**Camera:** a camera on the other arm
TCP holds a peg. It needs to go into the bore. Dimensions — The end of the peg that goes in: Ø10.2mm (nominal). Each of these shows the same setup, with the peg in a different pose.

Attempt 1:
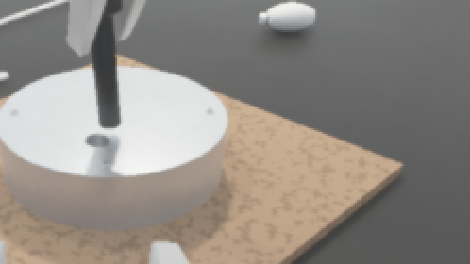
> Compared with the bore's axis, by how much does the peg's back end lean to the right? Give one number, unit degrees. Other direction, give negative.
-4.1
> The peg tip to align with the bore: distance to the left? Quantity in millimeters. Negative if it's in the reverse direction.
5.5

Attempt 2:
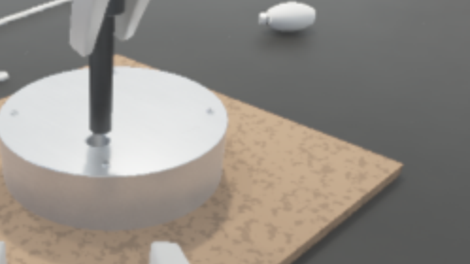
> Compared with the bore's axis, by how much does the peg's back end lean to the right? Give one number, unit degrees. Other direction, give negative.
1.8
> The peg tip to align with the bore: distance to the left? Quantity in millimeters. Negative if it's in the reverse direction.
1.2

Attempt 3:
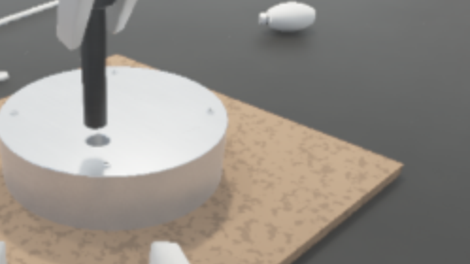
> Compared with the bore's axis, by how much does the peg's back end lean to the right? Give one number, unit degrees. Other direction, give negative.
0.0
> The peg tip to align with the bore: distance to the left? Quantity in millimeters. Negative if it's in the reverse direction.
-0.9

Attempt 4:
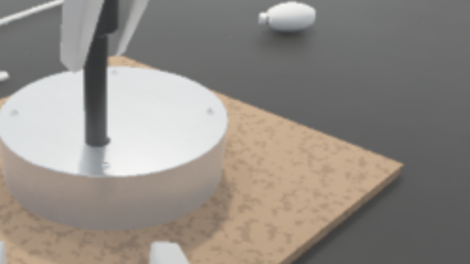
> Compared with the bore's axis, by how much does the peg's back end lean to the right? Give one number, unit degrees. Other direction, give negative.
1.1
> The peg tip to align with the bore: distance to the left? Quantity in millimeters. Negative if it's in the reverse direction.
-1.0

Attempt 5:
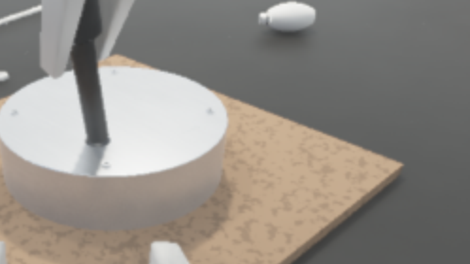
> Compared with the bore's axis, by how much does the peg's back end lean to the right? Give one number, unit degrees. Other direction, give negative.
-6.7
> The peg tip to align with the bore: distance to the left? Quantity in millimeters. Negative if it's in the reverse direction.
0.0
